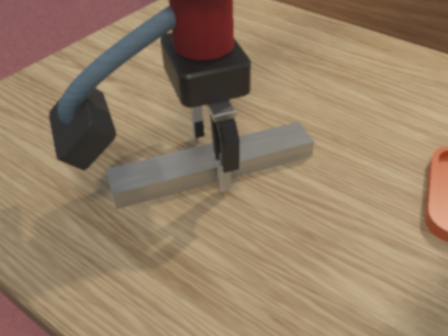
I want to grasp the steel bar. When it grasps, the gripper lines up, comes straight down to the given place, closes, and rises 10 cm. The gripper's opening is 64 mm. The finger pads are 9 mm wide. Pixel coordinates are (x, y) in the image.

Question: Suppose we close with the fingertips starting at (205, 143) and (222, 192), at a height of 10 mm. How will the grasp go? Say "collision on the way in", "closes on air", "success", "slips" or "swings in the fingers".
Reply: success
